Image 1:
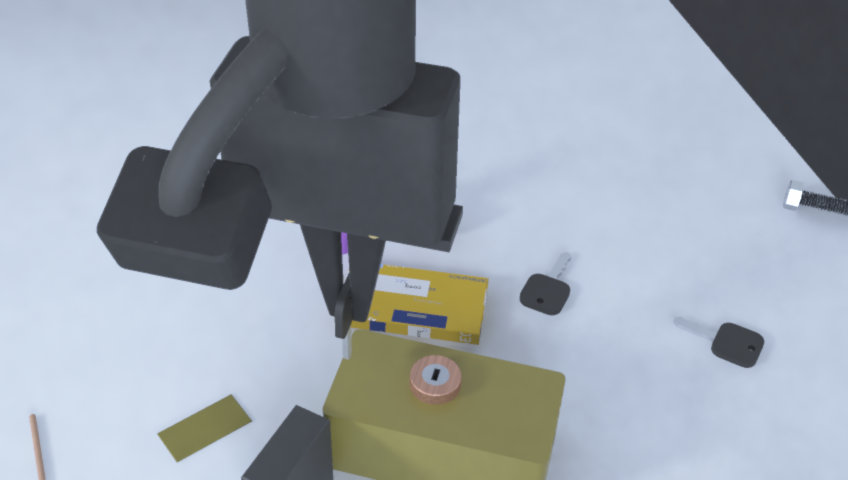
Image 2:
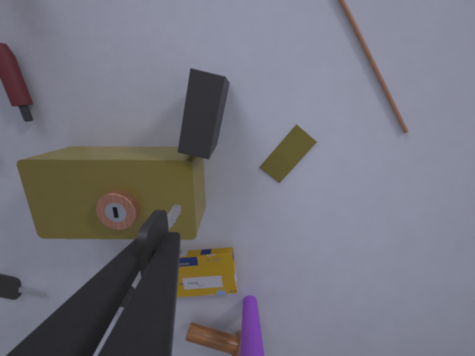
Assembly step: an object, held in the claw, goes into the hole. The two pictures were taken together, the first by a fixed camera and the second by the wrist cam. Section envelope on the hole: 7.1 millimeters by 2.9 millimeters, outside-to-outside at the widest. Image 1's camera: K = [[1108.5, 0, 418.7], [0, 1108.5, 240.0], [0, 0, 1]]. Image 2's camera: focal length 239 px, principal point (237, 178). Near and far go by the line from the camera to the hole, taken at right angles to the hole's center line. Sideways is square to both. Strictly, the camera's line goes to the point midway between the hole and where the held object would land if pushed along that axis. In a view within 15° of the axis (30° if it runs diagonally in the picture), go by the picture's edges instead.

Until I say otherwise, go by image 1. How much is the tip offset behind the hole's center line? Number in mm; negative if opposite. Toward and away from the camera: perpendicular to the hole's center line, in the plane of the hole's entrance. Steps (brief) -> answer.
Image 1: tip at (347, 357), hole at (435, 374)
Image 2: tip at (178, 207), hole at (115, 212)
Let g be the gap along the axis, d the offset away from image 1's camera, and s the offset to the right in image 1
s ≈ -40.5 mm
In image 1 it looks 5.6 mm out along the axis: 0.63 g + 0.78 d + 0.05 s = 5.6
In image 2 it looks 20.7 mm across the axis (down is positive): 0.91 d - 0.42 s = 20.7
Solving: g = 7.1 mm, d = 4.1 mm
Answer: +4.1
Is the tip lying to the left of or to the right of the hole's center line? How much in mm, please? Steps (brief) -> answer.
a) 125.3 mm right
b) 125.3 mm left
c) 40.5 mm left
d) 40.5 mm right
Tip at (347, 357), hole at (435, 374)
Gap along the axis ≈ 7.3 mm
Pushed straight in, it lands at (347, 367)
Its miss has a component of 87.9 px to the left
Scale that way ≈ 2.17 px/mm
Offset = 87.9 / 2.17 = 40.5 mm
Answer: c
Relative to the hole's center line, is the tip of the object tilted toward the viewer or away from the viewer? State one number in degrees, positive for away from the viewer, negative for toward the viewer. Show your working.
If it were straight, the object would be seen about 40° from end-on
It's seen about 39° from end-on
Its tail end leans 40 - 39 = 1° toward the viewer, so its tip points away from the viewer
Answer: +1
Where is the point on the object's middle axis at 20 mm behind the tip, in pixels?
(347, 328)
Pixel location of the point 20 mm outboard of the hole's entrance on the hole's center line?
(437, 346)
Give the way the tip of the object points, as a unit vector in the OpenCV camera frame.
[-0.04, 0.71, 0.70]
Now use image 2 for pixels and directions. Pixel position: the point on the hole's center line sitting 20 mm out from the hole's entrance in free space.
(96, 229)
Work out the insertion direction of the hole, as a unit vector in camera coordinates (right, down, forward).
[0.02, -0.31, 0.95]
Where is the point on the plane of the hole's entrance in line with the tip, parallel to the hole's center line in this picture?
(181, 202)
